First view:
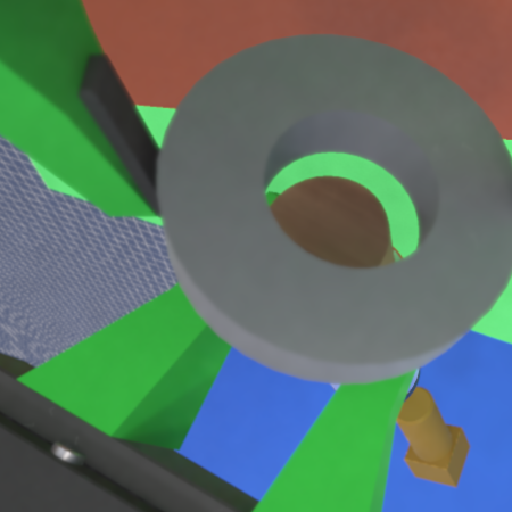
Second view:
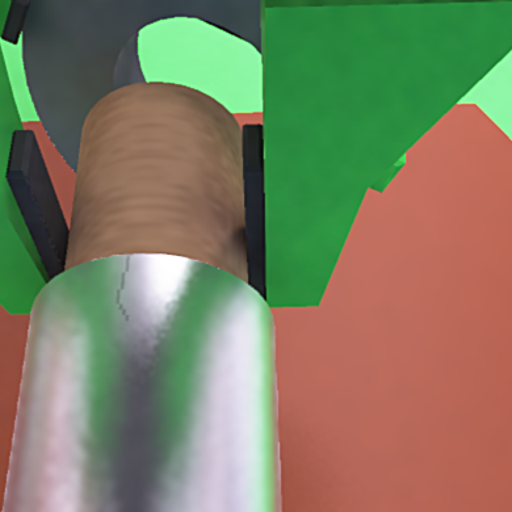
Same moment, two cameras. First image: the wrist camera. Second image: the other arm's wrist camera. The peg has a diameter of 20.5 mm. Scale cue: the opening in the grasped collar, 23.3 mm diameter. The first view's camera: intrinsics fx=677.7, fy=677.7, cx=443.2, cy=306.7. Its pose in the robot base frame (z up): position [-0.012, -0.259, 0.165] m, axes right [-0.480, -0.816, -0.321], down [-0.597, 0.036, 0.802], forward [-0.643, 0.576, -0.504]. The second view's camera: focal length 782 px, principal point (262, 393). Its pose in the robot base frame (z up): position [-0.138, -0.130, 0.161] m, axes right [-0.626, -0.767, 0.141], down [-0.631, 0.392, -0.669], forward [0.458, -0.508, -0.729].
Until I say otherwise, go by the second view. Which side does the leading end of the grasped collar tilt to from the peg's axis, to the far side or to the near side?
near side
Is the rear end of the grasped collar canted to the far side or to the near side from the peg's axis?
far side
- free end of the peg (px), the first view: (325, 233)
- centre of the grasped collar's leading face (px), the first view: (341, 222)
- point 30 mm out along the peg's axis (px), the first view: (285, 127)
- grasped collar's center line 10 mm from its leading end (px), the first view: (353, 189)
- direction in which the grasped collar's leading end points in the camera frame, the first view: [-0.29, 0.32, 0.90]
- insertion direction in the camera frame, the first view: [-0.01, 0.31, 0.95]
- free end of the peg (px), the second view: (164, 148)
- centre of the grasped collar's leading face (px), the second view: (198, 106)
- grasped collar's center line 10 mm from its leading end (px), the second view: (216, 67)
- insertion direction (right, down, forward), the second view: [0.02, 0.88, -0.48]
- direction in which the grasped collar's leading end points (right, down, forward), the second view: [-0.21, 0.77, -0.61]
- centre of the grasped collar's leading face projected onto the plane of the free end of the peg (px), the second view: (197, 149)
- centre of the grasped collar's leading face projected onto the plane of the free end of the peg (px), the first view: (348, 243)
